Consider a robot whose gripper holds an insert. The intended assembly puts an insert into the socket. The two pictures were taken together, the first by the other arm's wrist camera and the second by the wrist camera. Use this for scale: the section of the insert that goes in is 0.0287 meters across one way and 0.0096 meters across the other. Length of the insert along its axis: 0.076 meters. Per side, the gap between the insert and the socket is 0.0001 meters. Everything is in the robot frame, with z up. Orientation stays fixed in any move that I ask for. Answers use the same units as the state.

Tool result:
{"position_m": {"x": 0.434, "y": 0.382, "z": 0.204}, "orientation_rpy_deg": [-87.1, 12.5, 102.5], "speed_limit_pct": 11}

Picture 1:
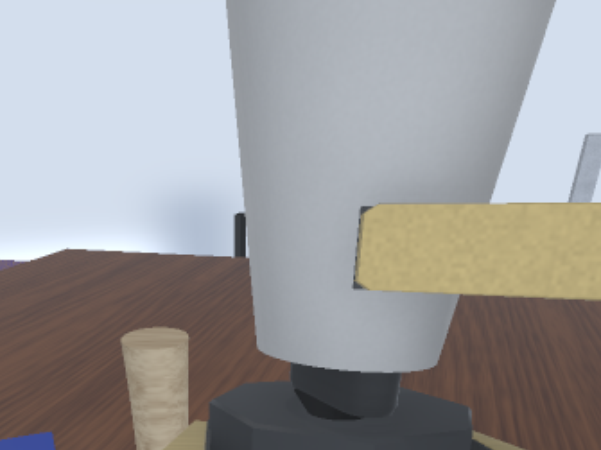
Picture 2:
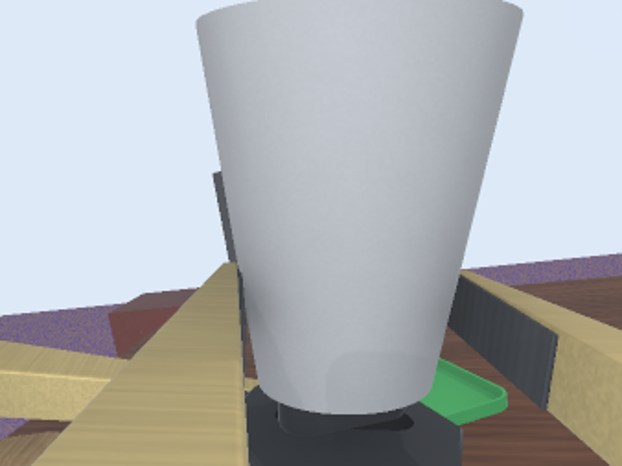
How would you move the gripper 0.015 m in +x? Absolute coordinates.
{"x": 0.449, "y": 0.382, "z": 0.204}

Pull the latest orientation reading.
[-87.1, 12.5, 102.5]
